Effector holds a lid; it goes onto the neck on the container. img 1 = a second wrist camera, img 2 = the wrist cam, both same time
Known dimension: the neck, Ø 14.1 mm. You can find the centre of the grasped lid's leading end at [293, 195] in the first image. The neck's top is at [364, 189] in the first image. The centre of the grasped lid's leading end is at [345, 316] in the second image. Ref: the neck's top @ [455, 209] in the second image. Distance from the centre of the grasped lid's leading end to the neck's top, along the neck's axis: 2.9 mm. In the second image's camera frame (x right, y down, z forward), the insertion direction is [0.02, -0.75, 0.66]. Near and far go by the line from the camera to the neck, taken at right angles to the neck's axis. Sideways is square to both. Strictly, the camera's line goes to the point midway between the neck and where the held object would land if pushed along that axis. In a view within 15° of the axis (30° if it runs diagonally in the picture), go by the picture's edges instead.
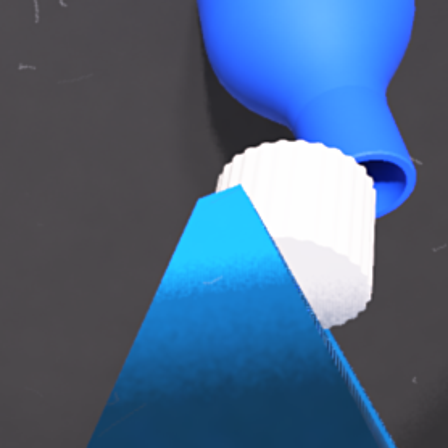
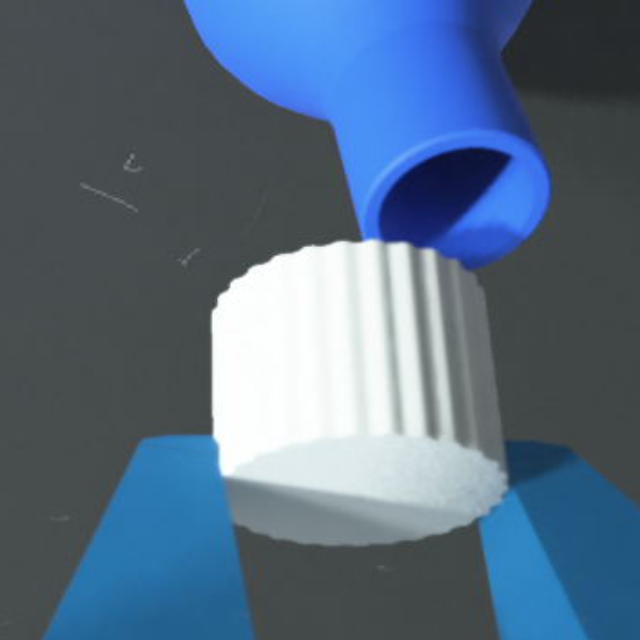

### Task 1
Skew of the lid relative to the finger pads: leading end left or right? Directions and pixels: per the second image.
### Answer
right
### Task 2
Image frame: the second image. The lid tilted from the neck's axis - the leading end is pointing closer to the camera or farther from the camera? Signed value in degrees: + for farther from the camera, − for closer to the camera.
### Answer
-12.9
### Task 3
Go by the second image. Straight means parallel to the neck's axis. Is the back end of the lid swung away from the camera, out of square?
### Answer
Yes
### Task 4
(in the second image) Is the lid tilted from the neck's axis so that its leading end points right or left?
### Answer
right
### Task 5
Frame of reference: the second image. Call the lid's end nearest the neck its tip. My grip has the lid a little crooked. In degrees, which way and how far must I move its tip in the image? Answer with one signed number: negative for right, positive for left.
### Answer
8.5°
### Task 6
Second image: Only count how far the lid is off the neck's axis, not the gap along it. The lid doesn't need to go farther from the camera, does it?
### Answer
No, it doesn't.
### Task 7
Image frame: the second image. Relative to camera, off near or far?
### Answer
Far
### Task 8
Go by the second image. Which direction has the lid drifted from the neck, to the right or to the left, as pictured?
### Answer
It has drifted to the left.
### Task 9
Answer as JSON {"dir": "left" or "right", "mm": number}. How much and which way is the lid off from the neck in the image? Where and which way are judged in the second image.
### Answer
{"dir": "left", "mm": 10.0}
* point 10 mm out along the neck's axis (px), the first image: [382, 241]
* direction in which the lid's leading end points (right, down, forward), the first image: [0.26, -0.79, 0.56]
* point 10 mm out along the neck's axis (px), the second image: [486, 299]
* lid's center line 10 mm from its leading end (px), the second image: [352, 428]
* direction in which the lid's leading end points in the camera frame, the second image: [0.06, -0.90, 0.44]
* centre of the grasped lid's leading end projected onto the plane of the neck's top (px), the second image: [339, 291]
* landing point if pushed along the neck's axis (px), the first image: [289, 180]
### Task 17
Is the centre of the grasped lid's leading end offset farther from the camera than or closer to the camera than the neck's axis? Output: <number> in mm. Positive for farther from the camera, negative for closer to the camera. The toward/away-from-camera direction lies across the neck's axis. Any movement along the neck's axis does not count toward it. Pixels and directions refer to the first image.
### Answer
-6.2
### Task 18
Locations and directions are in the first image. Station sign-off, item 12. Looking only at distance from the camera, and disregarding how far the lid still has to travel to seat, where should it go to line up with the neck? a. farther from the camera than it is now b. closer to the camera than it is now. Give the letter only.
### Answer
a
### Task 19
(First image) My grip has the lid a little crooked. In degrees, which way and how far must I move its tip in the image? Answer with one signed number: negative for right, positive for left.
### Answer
15.4°
